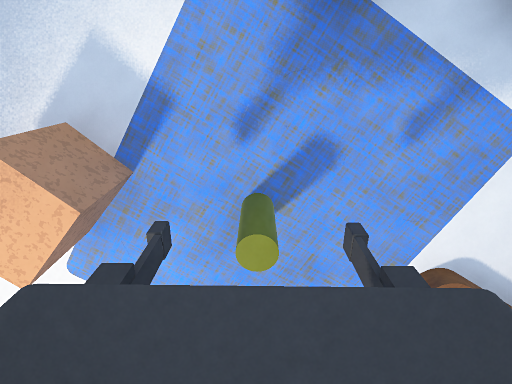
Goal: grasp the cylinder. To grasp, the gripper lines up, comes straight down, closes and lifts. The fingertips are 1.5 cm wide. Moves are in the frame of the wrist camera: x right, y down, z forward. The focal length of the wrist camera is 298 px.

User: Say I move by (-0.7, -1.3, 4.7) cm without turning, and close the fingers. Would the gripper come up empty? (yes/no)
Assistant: no

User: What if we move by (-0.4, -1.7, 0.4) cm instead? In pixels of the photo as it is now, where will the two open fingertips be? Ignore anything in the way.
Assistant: (166, 204) and (335, 206)

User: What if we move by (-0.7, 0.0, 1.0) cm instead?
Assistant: (163, 231) and (327, 233)

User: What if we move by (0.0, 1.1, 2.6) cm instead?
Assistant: (181, 244) and (332, 246)

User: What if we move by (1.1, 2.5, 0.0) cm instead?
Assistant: (188, 275) and (361, 277)

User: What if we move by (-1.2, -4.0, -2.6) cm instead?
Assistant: (132, 161) and (334, 163)

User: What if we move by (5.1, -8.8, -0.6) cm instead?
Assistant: (257, 82) and (437, 83)

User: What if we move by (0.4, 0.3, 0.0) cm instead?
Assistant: (177, 238) and (350, 240)

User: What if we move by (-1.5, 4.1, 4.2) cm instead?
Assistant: (166, 281) and (306, 282)
